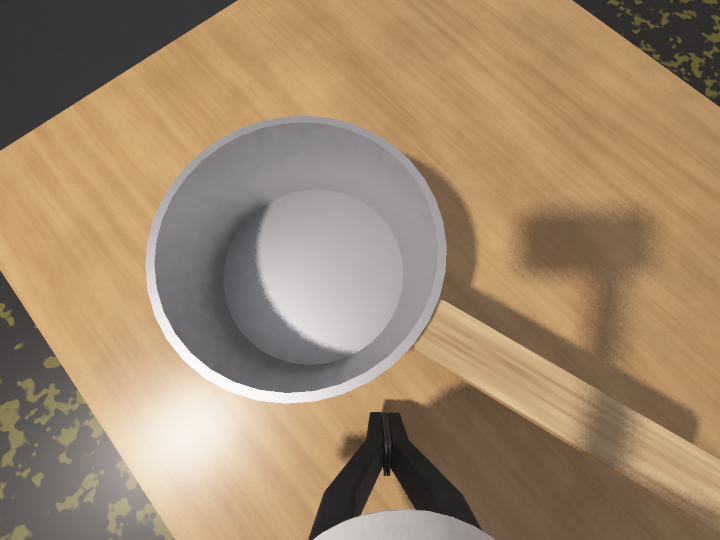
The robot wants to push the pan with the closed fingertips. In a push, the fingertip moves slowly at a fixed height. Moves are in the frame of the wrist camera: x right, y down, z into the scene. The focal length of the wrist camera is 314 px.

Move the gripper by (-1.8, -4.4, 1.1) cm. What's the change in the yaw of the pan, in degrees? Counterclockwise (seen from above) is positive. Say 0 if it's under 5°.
0

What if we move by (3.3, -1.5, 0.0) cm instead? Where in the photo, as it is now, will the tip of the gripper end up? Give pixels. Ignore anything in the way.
(453, 394)

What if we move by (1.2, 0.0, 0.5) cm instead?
(407, 421)

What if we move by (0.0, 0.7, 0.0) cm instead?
(384, 441)

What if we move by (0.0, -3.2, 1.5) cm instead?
(382, 350)
